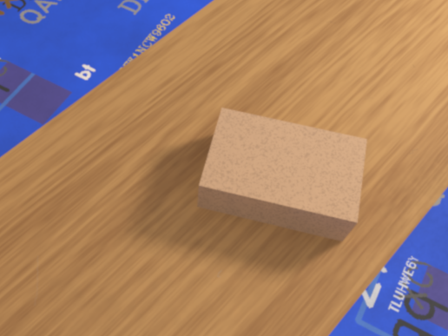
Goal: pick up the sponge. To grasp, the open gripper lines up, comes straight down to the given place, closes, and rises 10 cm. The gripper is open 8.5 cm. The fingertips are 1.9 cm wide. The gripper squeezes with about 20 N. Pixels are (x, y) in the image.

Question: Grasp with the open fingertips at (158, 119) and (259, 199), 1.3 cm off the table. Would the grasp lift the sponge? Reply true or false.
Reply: false
